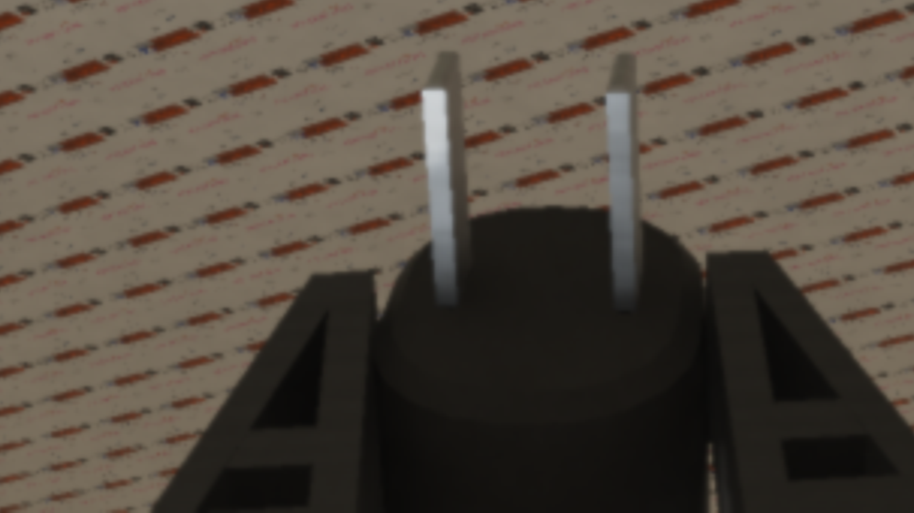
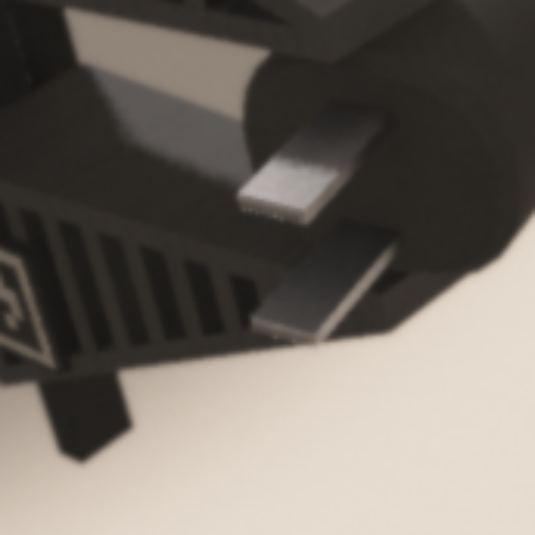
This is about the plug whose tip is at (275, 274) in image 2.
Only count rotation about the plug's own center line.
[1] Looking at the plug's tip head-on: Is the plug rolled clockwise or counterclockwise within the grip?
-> clockwise
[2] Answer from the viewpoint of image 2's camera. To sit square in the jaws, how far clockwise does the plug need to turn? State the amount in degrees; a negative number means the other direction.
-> -8
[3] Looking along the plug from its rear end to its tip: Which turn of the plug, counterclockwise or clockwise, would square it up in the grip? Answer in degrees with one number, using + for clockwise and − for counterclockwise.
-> +8
